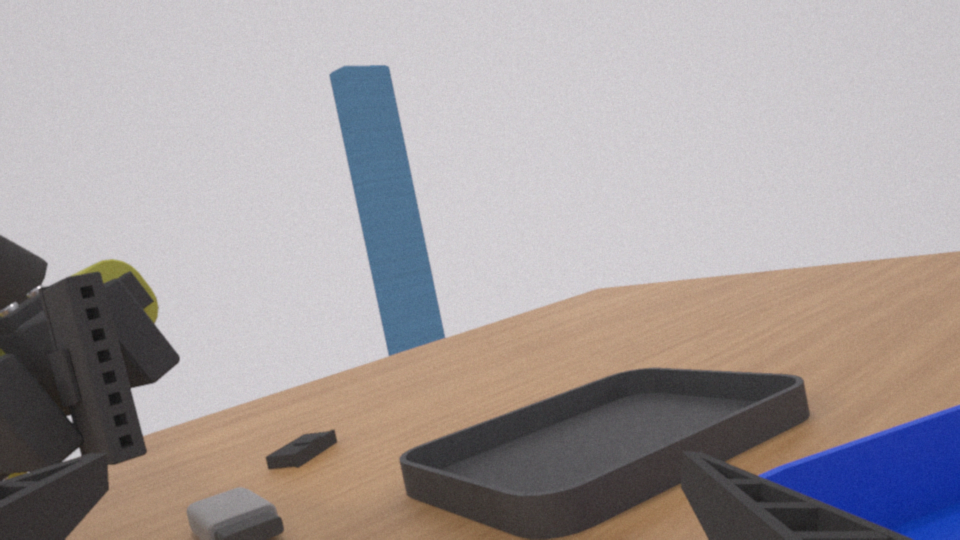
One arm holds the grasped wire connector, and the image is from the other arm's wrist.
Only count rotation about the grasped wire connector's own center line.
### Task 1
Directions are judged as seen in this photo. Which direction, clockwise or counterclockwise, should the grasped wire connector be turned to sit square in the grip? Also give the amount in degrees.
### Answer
24.5° counterclockwise
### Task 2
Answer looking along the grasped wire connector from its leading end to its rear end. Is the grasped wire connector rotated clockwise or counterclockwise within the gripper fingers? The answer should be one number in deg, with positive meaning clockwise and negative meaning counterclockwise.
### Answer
24.5
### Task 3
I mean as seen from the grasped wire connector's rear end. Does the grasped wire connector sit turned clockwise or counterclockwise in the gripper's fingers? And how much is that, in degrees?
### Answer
24.5° counterclockwise
